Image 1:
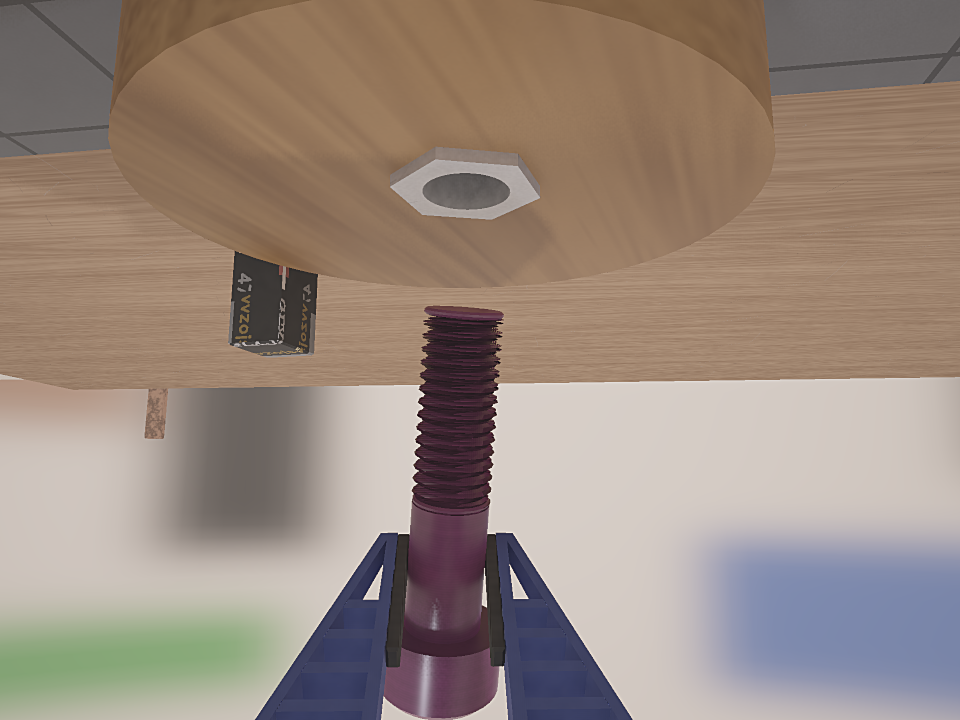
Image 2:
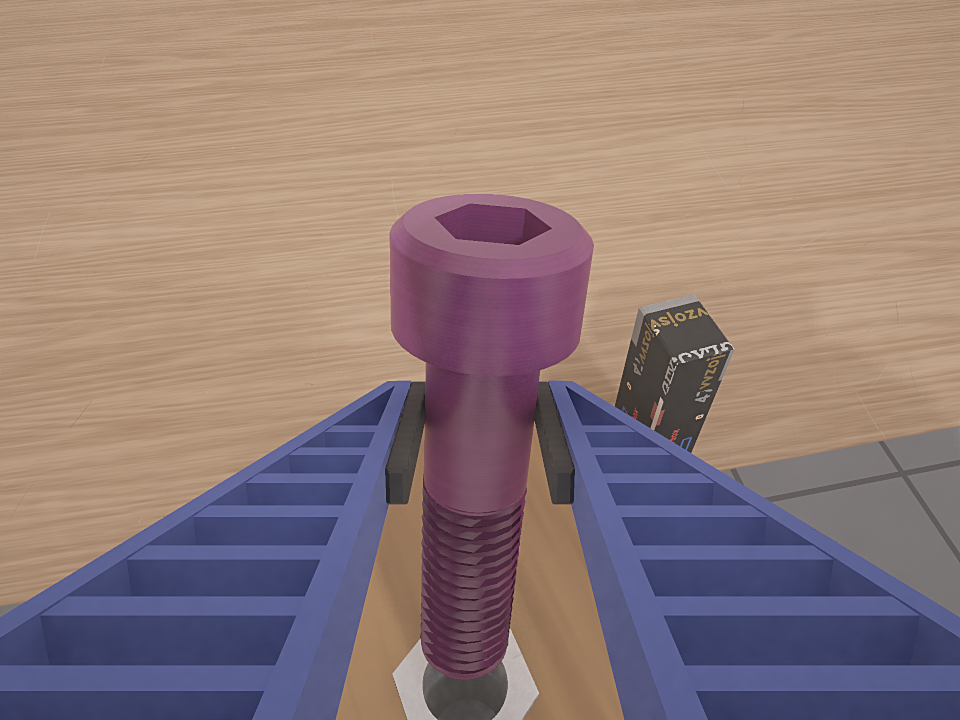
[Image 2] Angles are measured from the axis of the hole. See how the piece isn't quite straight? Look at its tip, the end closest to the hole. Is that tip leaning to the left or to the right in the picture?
Left
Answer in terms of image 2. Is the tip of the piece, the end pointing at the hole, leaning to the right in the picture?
No
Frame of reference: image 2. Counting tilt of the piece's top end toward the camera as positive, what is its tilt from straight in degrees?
-18°
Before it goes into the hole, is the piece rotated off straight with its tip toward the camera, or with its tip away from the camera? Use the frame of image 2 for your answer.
It's rotated with its tip toward the camera.
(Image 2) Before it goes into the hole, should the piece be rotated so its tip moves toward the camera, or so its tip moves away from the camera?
It should be rotated so its tip moves away from the camera.
